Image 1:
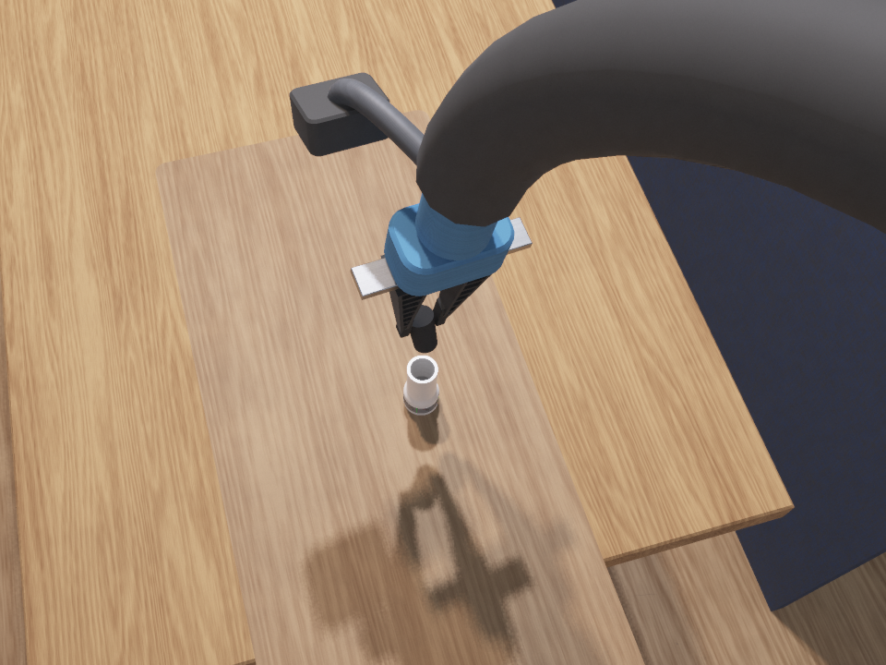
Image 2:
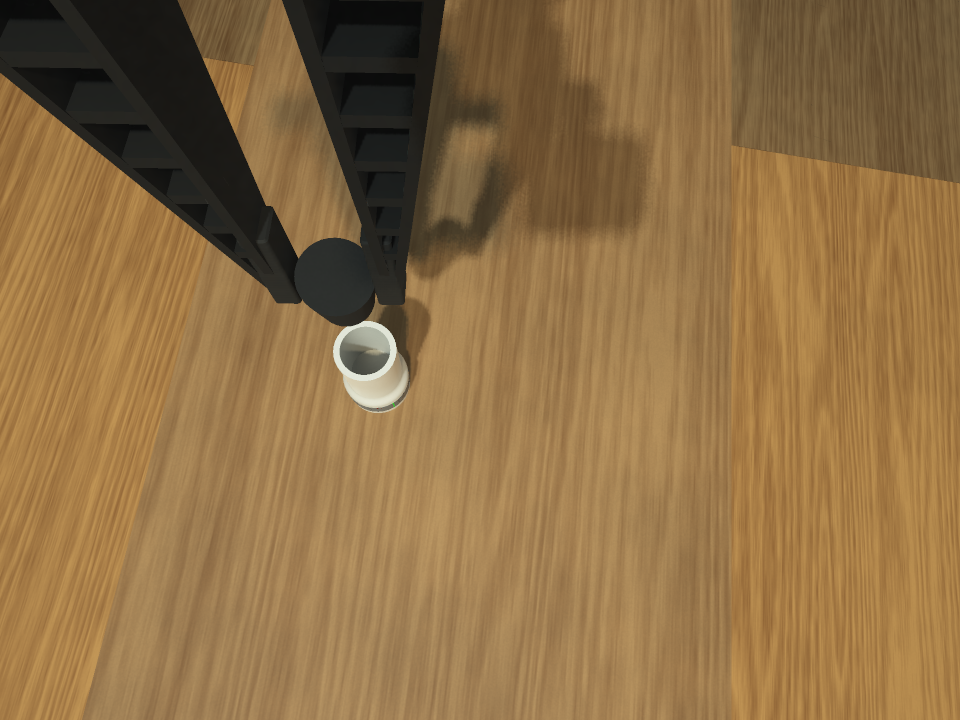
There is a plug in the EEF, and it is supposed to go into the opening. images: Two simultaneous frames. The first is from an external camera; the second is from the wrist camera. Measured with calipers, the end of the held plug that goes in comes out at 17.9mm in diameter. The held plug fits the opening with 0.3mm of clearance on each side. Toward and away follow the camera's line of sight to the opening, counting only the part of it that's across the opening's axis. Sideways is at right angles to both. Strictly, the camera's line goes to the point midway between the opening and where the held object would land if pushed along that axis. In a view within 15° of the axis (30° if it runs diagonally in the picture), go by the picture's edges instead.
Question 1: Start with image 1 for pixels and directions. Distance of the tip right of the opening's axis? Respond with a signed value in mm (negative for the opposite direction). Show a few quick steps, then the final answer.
Tip at [425, 343], opening at [422, 369]
Gap along the axis ≈ 46.2 mm
Pushed straight in, it lands at [424, 372]
Its miss has a component of 1.7 px right
Scale that way ≈ 1.35 px/mm
Offset = 1.7 / 1.35 = 1.3 mm
=> 1.3
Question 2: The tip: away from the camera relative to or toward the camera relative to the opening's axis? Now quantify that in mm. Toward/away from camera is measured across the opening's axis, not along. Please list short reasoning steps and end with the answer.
Image 1: tip at [425, 343], opening at [422, 369]
Image 2: tip at [346, 298], opening at [364, 350]
Let g be the gap along the axis, d the offset away from image 1's camera, and s the offset to the right in image 1
s ≈ 1.2 mm
In image 1 it looks 18.0 mm out along the axis: 0.44 g + 0.9 d = 18.0
In image 2 it looks 16.1 mm out along the axis: 0.3 g - 0.59 d + 0.75 s = 16.1
Solving: g = 45.9 mm, d = -2.4 mm
=> Toward, 2.4 mm
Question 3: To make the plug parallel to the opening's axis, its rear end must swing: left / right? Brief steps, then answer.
Tip at [425, 343]
30 mm back along its center line: [419, 316]
If it were straight, that would be at [426, 322]
The difference has a component of 7.1 px left
At about 1.5 px/mm, that's 7.1 / 1.5 = 4.7 mm
Its rear end leans asin(4.7 / 30) = 9° that way, so its tip points right
=> Right
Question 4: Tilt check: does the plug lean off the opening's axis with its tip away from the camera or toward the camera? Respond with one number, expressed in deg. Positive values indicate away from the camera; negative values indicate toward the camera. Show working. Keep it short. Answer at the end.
Tip at [425, 343]
30 mm back along its center line: [419, 316]
If it were straight, that would be at [426, 322]
The difference has a component of 5.7 px away from the camera
At about 1.31 px/mm, that's 5.7 / 1.31 = 4.4 mm
Its rear end leans asin(4.4 / 30) = 8° that way, so its tip points toward the camera
=> -8
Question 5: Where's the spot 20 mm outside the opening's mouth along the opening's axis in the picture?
[423, 357]
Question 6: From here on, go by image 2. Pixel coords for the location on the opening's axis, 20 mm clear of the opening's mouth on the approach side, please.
[357, 334]
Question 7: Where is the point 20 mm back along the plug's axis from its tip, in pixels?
[339, 285]
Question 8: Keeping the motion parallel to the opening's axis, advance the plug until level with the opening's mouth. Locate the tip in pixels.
[365, 343]
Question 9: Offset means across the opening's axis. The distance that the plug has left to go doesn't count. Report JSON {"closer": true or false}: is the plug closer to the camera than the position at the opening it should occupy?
{"closer": false}
